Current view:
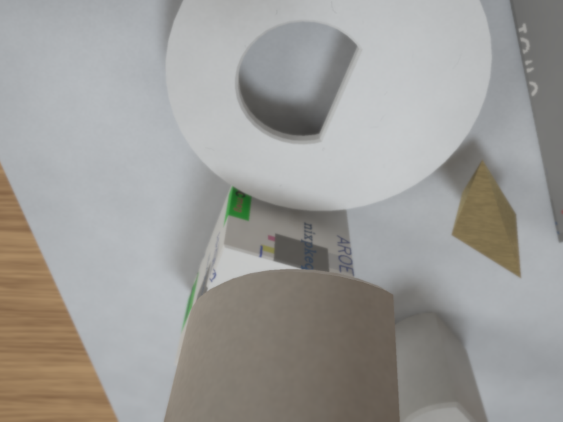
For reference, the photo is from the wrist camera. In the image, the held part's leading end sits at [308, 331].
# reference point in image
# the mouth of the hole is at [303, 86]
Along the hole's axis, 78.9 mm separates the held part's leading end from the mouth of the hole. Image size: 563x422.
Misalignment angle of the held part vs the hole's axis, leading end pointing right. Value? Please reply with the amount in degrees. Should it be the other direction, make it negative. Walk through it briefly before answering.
Leading end at [308, 331]
10 mm back along its center line: [303, 401]
If it were straight, that would be at [309, 395]
The difference has a component of 6.3 px left
At about 7.59 px/mm, that's 6.3 / 7.59 = 0.8 mm
Its tail end leans asin(0.8 / 10) = 5° that way, so its leading end points right
=> 5
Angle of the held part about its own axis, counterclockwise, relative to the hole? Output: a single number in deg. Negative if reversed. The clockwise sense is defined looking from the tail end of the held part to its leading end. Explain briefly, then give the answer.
Across its leading end, its midline runs from [224, 323] to [395, 341]
Matched to the hole, that would run from [225, 311] to [387, 351]
So it's rolled about 17° counterclockwise
=> 17
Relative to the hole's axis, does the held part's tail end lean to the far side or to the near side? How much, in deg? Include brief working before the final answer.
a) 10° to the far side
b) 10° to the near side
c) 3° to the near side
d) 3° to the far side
If it were straight, the held part would be seen about 53° from end-on
It's seen about 63° from end-on
Its tail end leans 63 - 53 = 10° to the far side, so its leading end points to the near side
=> a
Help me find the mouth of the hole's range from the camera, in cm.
14.4 cm
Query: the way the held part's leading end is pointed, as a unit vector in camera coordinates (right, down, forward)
[0.12, -0.72, 0.69]
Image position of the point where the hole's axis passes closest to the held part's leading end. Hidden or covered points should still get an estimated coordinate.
[308, 331]
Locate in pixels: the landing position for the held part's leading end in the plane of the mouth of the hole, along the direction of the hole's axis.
[303, 86]
